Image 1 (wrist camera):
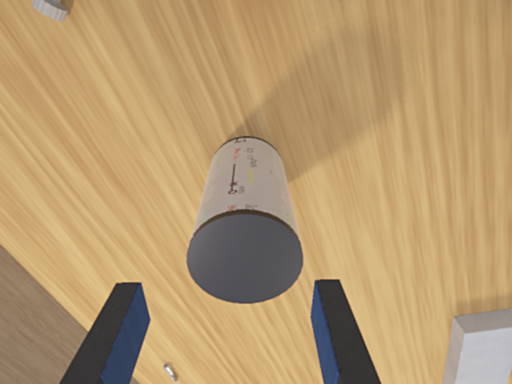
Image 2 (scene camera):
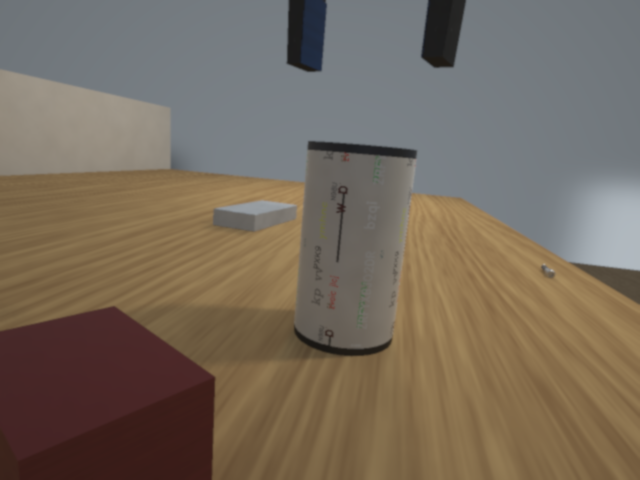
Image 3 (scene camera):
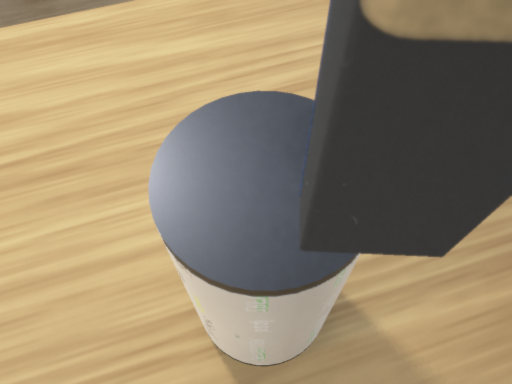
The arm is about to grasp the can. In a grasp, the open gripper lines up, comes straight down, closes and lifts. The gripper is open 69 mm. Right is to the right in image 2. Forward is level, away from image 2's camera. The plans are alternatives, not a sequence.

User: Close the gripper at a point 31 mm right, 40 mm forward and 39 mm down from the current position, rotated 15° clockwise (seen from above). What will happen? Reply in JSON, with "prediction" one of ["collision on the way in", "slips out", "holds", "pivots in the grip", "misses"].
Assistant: {"prediction": "misses"}

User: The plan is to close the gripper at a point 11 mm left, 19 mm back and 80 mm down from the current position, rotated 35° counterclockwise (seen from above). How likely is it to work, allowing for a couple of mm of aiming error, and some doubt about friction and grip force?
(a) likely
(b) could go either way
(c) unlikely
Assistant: c
